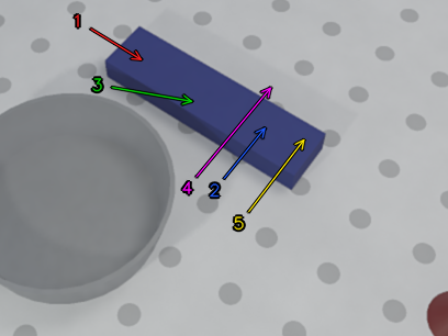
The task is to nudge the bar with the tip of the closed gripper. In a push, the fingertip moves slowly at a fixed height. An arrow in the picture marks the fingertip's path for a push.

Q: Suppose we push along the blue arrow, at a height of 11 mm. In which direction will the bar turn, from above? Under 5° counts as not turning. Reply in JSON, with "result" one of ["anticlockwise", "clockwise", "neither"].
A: {"result": "anticlockwise"}
